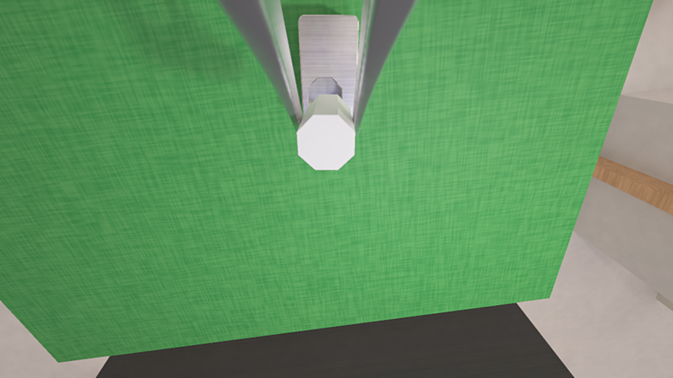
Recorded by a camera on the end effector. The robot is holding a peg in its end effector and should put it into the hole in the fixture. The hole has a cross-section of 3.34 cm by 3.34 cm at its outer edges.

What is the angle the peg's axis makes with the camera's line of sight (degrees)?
13.6°

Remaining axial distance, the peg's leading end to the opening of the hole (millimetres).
Unclear when looking along the axis: roughly 80 to 111 mm. A side view would help.

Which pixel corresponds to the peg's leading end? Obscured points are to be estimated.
(328, 116)

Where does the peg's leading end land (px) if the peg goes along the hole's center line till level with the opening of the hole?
(324, 97)

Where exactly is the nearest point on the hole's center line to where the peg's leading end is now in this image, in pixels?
(328, 115)

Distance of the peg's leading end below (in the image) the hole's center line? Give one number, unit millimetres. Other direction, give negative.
1.0

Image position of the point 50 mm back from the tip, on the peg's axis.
(326, 136)

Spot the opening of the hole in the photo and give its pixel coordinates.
(324, 95)

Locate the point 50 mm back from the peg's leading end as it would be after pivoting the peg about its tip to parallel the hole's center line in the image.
(332, 136)

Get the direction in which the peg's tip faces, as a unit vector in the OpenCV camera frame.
[0.00, -0.47, 0.88]
